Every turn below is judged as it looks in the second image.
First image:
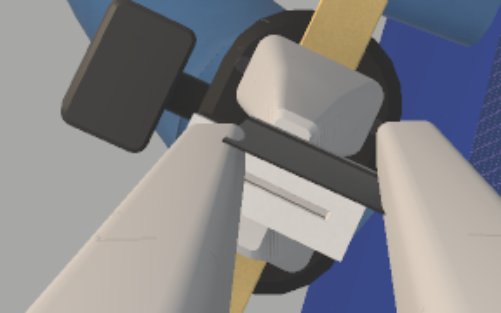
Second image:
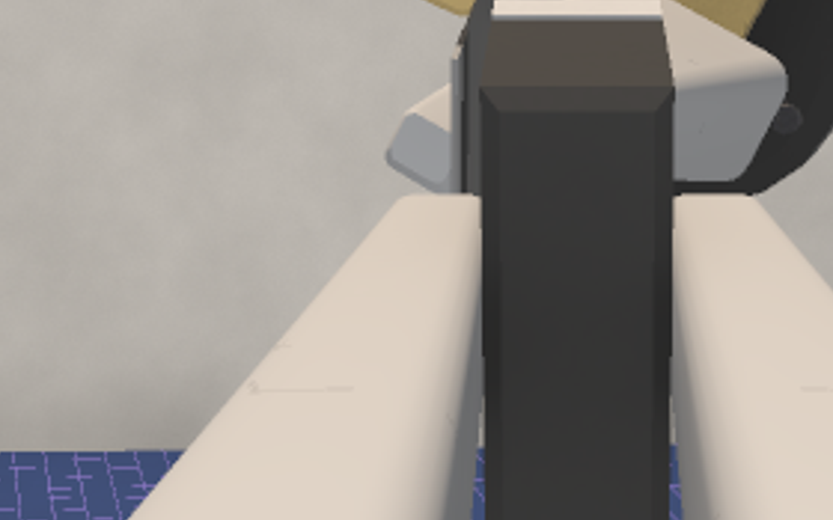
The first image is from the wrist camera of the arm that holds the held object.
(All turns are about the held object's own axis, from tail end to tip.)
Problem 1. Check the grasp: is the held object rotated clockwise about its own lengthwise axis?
no
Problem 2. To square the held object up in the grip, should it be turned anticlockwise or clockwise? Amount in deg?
25° clockwise
